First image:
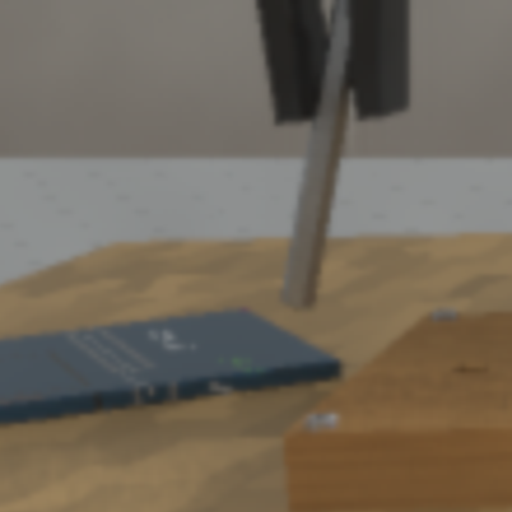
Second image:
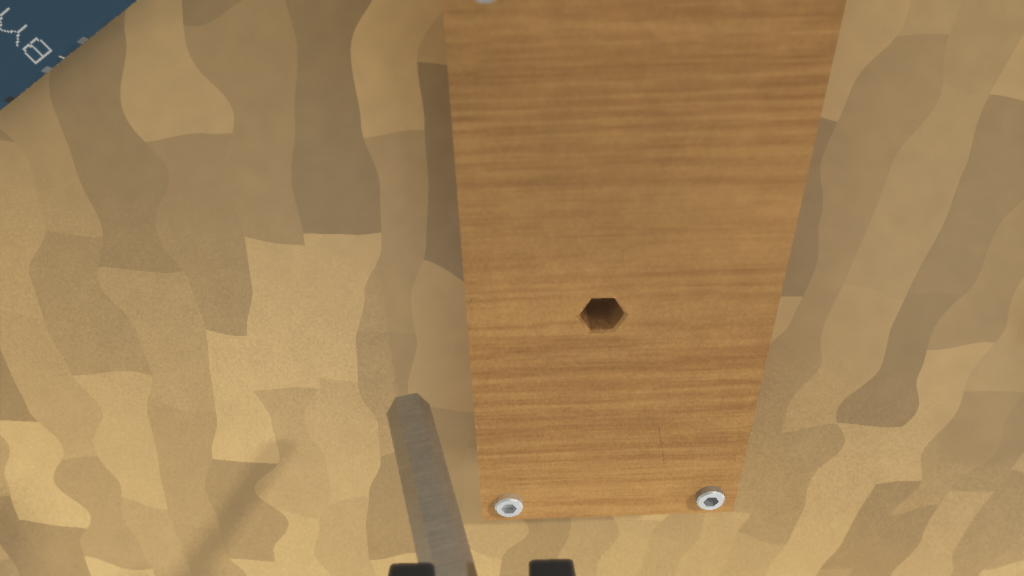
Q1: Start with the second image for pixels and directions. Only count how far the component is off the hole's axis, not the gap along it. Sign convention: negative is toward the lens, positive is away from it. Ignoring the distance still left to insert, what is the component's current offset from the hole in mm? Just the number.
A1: 6
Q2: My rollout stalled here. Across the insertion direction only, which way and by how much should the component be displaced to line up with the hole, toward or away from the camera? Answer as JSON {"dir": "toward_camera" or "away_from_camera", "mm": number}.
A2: {"dir": "toward_camera", "mm": 6}
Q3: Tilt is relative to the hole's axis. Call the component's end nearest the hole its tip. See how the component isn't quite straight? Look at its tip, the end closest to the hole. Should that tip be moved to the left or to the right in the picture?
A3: Right
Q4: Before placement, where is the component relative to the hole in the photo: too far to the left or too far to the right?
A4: It's too far to the left.
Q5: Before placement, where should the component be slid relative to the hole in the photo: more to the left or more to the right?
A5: It should be slid more to the right.
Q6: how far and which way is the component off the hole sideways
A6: 31 mm left
